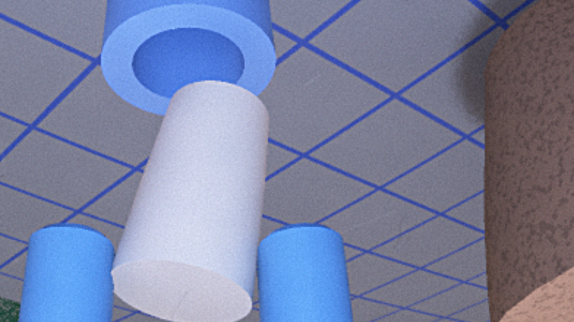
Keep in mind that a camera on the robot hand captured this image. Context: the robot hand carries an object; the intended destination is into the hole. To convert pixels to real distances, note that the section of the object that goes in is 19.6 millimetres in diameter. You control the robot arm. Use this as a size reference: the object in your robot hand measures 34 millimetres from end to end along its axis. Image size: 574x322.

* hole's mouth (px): (188, 66)
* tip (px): (218, 115)
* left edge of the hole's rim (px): (132, 67)
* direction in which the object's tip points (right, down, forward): [0.19, -0.66, 0.73]

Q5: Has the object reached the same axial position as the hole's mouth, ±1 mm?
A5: no
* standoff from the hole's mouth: 9.4 mm
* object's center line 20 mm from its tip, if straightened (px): (222, 219)

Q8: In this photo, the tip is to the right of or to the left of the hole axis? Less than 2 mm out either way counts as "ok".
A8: right

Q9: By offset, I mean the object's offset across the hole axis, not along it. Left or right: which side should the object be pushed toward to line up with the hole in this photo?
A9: left

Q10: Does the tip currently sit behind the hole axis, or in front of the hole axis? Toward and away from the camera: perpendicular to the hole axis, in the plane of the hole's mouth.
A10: behind

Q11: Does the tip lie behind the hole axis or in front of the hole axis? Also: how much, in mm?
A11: 2.3 mm behind

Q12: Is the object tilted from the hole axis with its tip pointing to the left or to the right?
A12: right

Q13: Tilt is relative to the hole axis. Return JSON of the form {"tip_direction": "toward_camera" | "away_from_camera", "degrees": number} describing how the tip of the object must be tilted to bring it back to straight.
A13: {"tip_direction": "toward_camera", "degrees": 4.2}

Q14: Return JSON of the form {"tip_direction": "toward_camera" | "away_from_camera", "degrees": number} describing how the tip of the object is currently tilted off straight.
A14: {"tip_direction": "away_from_camera", "degrees": 4.2}
